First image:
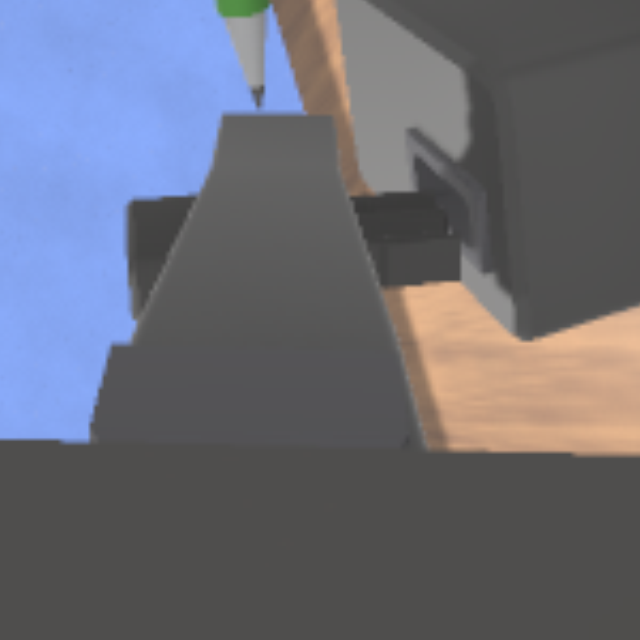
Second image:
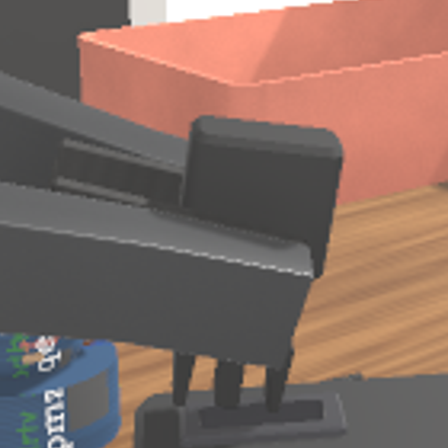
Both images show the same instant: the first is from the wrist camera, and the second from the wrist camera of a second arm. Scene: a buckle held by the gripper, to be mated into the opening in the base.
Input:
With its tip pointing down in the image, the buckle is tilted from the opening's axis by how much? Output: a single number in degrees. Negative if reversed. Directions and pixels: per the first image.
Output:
11

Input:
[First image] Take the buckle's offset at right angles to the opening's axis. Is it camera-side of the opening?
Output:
Yes.

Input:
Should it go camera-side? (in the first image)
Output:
No.

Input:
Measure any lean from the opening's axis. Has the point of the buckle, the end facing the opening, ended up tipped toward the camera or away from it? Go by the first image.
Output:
Toward the camera

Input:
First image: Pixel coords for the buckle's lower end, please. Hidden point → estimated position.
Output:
(446, 233)

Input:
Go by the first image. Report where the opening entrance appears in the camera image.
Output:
(441, 199)

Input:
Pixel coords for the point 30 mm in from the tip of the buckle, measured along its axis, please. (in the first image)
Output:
(208, 253)

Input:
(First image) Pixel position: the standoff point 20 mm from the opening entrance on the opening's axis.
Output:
(296, 242)

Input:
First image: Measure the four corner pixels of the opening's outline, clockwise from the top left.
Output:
(412, 150), (468, 201), (473, 252), (418, 198)

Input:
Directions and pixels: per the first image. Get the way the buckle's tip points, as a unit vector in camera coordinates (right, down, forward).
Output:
[0.99, -0.08, 0.12]

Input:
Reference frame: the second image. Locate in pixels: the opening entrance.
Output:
(262, 413)

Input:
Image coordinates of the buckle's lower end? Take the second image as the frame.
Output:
(224, 397)

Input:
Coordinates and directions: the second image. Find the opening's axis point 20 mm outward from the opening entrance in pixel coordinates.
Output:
(257, 275)

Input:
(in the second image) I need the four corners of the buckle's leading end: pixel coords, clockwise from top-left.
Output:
(171, 382), (275, 390), (278, 413), (172, 405)

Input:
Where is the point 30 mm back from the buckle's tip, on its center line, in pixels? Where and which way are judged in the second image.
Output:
(257, 200)

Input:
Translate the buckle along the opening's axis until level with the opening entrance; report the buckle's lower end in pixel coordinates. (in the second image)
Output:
(225, 410)

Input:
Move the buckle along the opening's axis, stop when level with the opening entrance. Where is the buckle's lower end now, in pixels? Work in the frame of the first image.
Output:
(459, 229)

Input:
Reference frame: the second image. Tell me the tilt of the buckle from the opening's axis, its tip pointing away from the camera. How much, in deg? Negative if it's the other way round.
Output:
7

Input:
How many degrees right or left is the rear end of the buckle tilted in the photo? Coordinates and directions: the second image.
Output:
10° right.

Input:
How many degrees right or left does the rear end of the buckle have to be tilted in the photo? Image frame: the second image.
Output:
10° left.
